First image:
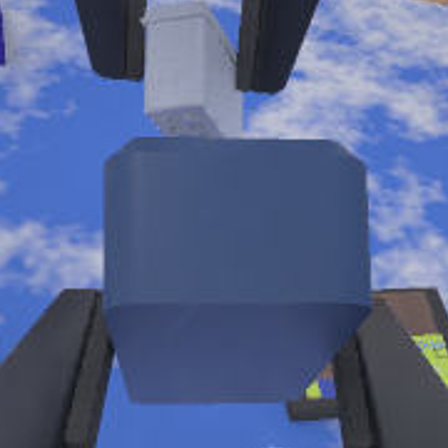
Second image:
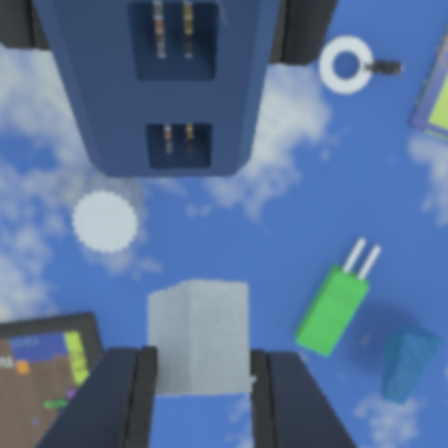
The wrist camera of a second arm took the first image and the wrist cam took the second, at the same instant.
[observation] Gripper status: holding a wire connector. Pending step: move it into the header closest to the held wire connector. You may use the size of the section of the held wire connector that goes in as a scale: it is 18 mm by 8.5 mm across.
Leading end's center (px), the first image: (195, 136)
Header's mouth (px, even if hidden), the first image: (206, 271)
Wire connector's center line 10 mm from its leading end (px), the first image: (196, 71)
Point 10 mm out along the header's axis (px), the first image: (205, 200)
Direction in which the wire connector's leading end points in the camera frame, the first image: [0.01, 0.98, -0.21]
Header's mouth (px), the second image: (179, 147)
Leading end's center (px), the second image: (195, 288)
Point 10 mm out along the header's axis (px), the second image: (183, 219)
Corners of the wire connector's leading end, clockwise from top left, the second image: (146, 295), (189, 278), (250, 282), (200, 297)
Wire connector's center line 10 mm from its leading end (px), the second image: (197, 360)
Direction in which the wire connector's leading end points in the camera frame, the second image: [-0.01, -1.00, -0.02]
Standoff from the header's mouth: 19.5 mm
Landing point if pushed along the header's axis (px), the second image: (188, 150)
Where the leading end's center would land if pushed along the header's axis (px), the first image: (197, 273)
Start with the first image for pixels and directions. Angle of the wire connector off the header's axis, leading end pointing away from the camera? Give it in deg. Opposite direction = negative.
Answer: -3
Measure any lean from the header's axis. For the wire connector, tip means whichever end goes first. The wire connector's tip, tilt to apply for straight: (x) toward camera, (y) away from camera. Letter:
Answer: y
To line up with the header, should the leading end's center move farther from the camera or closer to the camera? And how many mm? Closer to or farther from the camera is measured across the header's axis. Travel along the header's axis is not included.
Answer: Closer, 1.2 mm
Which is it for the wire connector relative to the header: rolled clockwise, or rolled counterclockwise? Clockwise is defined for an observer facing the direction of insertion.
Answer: Clockwise
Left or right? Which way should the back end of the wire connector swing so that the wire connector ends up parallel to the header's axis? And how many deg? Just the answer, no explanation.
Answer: Left, 2°
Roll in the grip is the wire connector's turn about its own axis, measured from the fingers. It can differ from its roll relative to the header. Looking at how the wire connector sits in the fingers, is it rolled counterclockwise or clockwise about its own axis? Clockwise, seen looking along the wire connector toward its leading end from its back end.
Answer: Clockwise
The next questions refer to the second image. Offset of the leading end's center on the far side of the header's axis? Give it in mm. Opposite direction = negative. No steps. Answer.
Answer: +1.3
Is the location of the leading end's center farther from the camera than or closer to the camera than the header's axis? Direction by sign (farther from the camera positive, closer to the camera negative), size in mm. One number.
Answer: +1.3
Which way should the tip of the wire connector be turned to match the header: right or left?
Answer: Left
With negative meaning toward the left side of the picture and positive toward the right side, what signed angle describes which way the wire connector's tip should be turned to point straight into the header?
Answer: -2°
